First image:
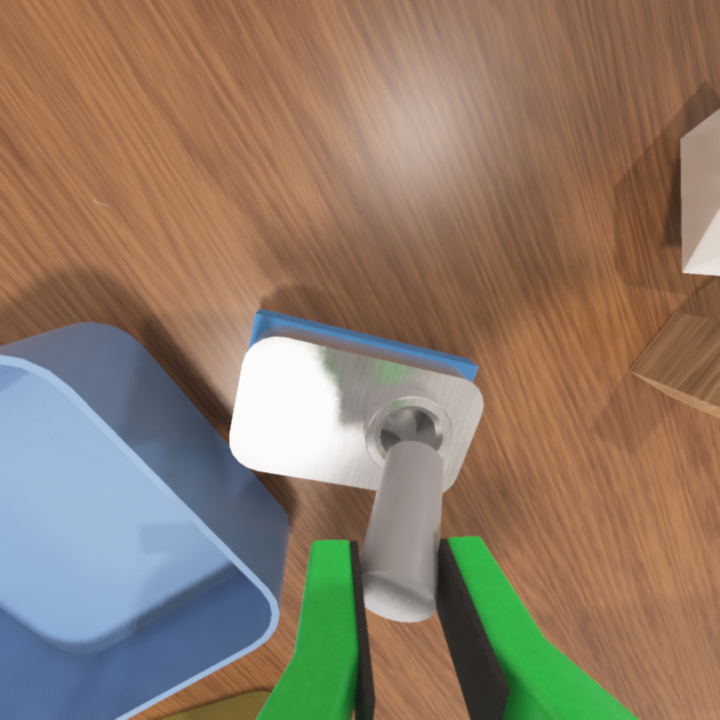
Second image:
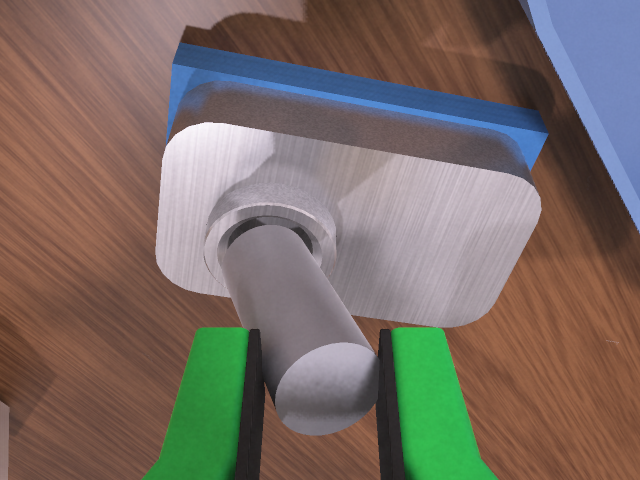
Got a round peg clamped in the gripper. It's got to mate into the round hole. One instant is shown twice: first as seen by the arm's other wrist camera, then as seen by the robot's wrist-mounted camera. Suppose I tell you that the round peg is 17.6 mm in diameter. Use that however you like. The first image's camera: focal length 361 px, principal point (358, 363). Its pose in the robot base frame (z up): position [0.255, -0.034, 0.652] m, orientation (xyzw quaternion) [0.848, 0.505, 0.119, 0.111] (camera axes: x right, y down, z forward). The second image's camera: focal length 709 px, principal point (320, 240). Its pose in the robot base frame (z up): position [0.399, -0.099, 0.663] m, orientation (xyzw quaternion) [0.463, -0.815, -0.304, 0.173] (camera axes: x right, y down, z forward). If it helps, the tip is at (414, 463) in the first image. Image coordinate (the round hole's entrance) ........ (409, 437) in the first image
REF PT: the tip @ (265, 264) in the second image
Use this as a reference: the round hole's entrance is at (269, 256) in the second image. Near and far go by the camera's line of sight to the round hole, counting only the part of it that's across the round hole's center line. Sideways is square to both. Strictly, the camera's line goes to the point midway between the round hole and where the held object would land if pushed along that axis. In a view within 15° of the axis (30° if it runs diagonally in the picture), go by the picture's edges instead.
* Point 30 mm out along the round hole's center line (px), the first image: (437, 500)
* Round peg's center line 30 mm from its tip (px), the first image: (400, 554)
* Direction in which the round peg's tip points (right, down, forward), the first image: [0.24, -0.47, 0.85]
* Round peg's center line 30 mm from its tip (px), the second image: (311, 352)
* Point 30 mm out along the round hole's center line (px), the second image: (260, 368)
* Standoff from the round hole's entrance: 7 mm
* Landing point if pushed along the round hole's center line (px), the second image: (267, 240)
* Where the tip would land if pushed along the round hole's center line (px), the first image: (408, 450)

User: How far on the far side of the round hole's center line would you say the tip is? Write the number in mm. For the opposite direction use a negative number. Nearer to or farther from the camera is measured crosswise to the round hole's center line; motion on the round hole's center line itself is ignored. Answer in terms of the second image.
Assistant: -5

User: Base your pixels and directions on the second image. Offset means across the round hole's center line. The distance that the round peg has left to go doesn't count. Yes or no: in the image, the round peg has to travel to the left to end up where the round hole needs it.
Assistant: No

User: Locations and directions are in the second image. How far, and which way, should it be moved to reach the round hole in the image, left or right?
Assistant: 1 mm right

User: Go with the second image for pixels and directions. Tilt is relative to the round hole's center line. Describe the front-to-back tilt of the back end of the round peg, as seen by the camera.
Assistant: Leaning toward the camera

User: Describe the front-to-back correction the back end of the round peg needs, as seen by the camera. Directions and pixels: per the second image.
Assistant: Leaning away from the camera

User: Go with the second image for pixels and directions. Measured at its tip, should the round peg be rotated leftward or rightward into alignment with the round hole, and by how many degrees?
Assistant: Rightward, 17°

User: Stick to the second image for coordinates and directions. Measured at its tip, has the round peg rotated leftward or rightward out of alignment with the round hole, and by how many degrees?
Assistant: Leftward, 17°
